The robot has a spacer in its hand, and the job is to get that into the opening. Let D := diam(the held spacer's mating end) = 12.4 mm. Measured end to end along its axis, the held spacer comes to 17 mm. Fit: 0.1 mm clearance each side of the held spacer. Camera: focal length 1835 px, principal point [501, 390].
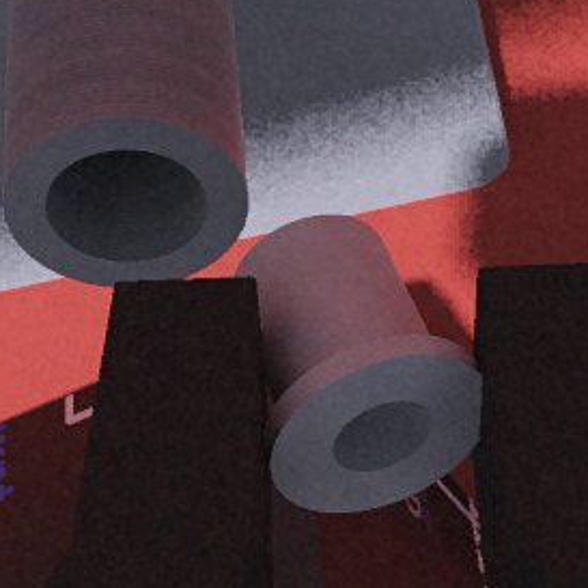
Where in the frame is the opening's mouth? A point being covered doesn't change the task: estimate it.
[127, 207]
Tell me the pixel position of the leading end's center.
[309, 274]
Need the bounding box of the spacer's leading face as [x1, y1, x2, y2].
[231, 214, 385, 331]
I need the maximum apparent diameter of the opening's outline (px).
162
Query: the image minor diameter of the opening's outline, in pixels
111
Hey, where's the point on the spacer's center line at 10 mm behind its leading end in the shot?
[351, 368]
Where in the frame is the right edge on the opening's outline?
[207, 203]
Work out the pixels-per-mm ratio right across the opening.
12.8
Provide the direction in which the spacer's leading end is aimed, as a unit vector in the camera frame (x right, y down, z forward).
[-0.37, -0.73, 0.58]
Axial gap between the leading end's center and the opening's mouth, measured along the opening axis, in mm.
9.6 mm
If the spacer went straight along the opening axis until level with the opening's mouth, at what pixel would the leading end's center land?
[299, 185]
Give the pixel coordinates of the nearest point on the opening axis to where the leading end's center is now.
[129, 297]
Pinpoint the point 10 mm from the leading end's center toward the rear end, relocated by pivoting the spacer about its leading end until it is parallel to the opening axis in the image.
[320, 375]
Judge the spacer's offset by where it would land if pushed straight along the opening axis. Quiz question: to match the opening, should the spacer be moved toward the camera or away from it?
Away from it
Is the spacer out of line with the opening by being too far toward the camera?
Yes
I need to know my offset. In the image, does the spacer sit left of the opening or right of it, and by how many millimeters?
Right of it, 13.7 mm
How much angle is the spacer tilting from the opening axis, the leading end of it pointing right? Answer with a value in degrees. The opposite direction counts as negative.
-13
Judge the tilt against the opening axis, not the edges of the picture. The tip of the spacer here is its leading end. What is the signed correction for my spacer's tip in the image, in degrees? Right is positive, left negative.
13°
